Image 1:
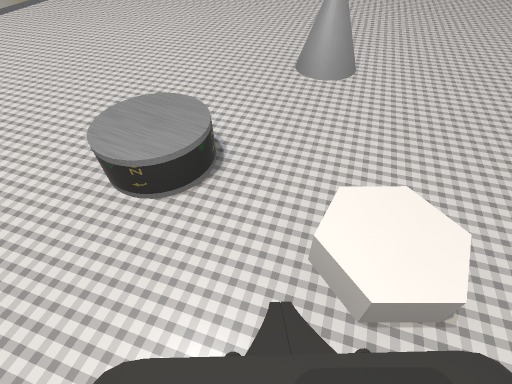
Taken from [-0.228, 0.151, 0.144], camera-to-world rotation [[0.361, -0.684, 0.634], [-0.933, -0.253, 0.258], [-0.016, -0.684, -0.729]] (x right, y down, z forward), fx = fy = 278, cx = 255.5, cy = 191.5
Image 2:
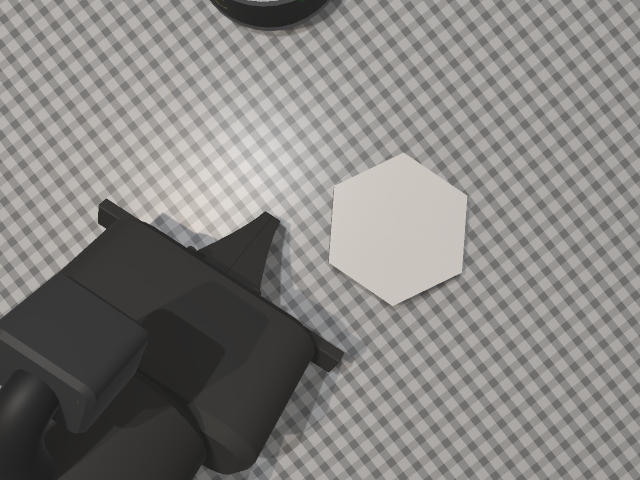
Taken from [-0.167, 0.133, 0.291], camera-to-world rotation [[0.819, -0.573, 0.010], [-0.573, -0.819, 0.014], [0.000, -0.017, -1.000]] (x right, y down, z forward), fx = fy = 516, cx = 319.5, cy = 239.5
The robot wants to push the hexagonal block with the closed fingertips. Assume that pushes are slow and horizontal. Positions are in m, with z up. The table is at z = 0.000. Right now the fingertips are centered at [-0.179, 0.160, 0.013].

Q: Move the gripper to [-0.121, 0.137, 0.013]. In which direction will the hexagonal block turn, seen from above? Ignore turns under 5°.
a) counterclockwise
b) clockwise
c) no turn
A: b

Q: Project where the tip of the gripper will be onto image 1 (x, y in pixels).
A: [350, 228]

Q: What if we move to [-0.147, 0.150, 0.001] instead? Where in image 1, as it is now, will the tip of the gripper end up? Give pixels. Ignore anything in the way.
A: [315, 270]
